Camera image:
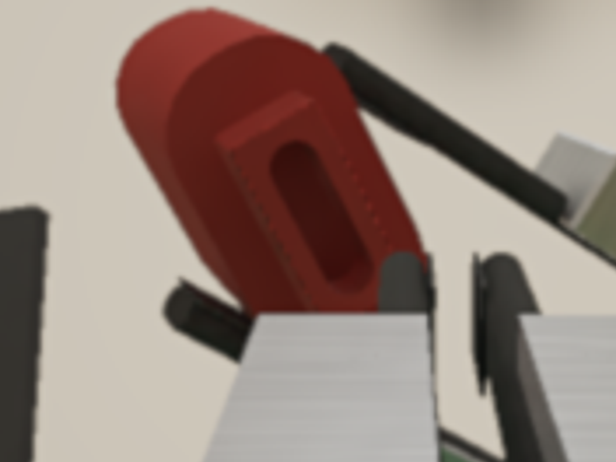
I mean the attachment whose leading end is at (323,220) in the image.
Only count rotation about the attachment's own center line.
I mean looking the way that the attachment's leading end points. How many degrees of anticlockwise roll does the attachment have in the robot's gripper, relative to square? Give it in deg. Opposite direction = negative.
29
